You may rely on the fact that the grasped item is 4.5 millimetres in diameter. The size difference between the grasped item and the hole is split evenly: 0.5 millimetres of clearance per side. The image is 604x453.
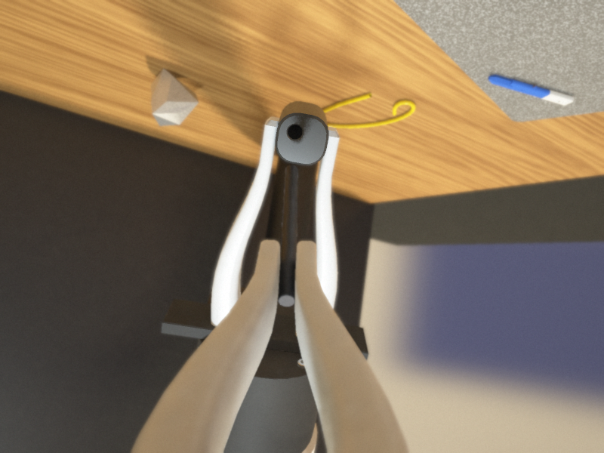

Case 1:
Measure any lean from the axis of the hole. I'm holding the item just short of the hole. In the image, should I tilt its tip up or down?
Down
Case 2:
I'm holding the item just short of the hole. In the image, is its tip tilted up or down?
Up
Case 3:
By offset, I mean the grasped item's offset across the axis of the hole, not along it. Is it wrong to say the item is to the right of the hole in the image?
Yes
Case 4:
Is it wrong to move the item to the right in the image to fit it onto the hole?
No
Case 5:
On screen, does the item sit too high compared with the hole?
No
